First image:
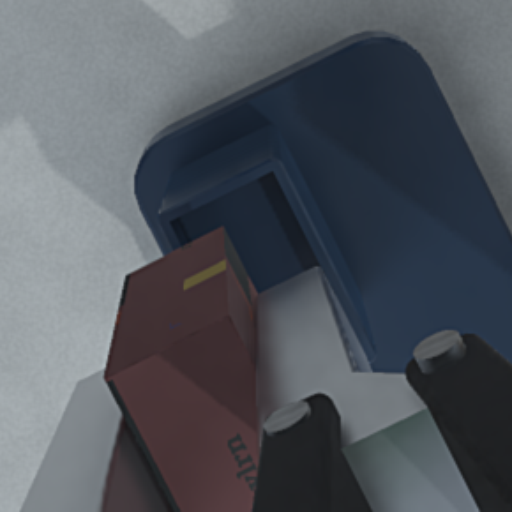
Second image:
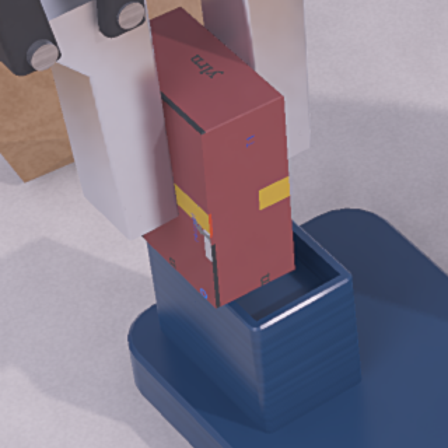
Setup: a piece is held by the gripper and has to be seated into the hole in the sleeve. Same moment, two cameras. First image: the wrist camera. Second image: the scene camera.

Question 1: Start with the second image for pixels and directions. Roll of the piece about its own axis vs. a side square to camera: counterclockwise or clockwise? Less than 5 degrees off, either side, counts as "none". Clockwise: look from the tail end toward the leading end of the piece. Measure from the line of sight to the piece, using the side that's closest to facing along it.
Counterclockwise

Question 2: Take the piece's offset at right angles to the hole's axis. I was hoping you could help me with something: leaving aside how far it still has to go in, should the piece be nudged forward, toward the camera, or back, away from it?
back

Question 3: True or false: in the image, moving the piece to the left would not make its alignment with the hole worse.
False

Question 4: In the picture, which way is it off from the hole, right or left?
left

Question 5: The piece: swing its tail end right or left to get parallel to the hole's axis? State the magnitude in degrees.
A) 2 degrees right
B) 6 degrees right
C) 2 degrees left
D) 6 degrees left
C

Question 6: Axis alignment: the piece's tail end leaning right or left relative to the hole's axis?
Right

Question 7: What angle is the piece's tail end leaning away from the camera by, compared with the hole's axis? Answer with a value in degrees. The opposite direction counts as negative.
1

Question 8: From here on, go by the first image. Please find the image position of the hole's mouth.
(267, 288)

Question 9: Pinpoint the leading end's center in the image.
(220, 340)

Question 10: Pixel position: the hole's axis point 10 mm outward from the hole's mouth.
(268, 311)

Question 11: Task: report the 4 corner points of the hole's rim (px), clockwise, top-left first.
(168, 221), (272, 170), (365, 354), (262, 403)

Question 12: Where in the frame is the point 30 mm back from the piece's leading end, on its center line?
(224, 431)

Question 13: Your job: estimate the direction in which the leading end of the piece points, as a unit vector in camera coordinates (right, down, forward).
[-0.04, -0.05, 1.00]

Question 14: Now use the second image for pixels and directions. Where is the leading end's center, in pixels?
(205, 242)

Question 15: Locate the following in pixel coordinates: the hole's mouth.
(246, 248)

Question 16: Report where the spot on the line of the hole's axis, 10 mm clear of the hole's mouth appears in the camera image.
(241, 206)

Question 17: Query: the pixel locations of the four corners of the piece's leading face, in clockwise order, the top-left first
(118, 215), (196, 178), (294, 270), (216, 309)

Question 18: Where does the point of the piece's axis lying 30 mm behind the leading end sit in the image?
(194, 105)

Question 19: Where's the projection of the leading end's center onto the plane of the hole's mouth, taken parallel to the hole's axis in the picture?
(210, 275)

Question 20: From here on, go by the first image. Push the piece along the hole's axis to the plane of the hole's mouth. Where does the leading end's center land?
(221, 320)
